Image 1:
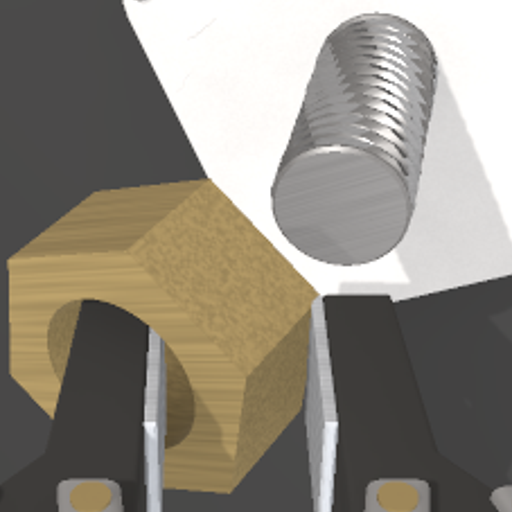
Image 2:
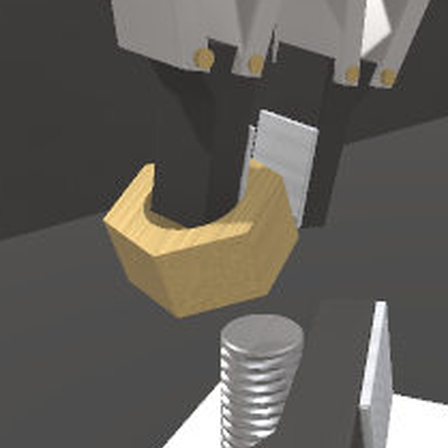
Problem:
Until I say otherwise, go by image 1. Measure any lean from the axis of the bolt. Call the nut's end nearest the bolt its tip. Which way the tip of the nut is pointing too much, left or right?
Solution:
It points too much to the right.

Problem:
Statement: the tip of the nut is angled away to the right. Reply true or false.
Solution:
true

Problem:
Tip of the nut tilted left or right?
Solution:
Right

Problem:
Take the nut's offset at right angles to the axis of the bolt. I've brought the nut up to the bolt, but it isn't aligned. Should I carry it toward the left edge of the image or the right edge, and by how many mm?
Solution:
The right edge, 16.4 mm

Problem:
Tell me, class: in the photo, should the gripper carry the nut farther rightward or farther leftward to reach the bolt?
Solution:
It should carry it farther rightward.

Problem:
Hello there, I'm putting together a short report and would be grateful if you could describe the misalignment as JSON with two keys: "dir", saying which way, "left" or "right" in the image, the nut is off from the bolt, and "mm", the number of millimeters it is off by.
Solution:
{"dir": "left", "mm": 16.4}

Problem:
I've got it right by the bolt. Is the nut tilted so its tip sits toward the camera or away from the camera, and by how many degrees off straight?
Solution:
Tip toward the camera, 6°

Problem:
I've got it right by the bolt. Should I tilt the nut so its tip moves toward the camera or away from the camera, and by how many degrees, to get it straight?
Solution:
Tip away from the camera, 6°

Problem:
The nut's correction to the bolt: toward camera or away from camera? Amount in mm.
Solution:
Toward camera, 4.4 mm.

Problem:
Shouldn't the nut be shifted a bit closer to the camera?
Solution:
Yes
